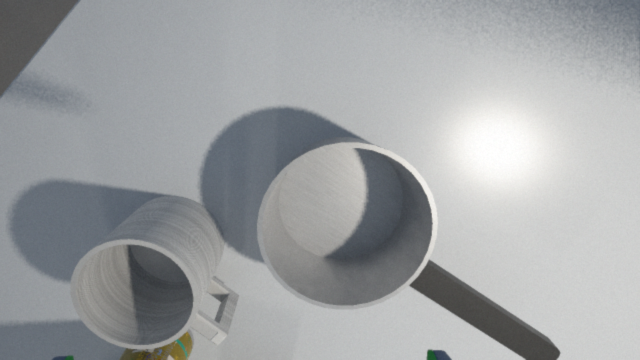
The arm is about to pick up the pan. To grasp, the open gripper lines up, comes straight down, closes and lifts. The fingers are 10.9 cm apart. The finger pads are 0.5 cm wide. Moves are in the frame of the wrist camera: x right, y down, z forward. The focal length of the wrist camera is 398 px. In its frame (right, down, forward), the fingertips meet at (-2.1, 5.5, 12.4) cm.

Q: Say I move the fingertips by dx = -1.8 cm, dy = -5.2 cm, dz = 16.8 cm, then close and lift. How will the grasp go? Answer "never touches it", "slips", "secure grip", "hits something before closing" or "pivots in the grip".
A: pivots in the grip

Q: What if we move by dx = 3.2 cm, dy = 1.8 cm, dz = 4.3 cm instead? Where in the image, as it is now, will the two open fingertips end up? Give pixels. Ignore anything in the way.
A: (214, 356) and (473, 352)
